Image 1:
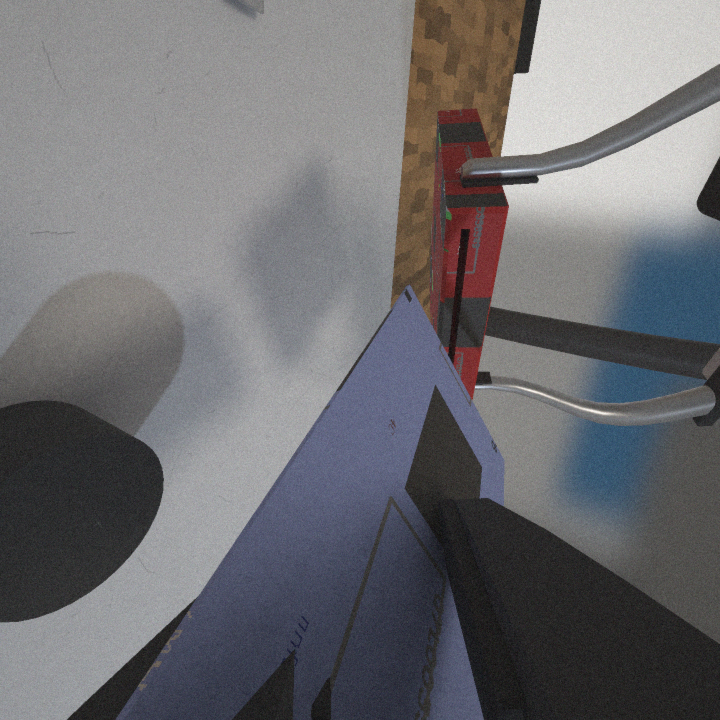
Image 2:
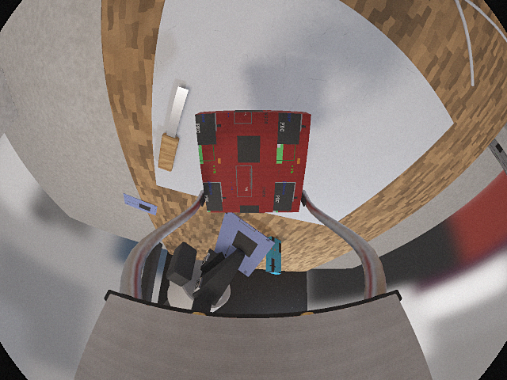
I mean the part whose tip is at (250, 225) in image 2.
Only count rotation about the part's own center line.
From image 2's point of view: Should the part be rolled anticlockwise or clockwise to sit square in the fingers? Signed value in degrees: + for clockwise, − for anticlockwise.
-26
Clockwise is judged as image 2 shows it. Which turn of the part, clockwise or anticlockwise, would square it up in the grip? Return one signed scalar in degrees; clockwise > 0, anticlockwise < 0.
-26
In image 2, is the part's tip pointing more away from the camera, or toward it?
Toward
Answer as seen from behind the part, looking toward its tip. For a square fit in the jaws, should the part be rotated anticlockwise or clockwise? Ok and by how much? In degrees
26° clockwise
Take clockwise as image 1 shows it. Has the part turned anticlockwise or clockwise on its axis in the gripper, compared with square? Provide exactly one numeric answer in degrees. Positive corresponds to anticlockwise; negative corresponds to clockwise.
26
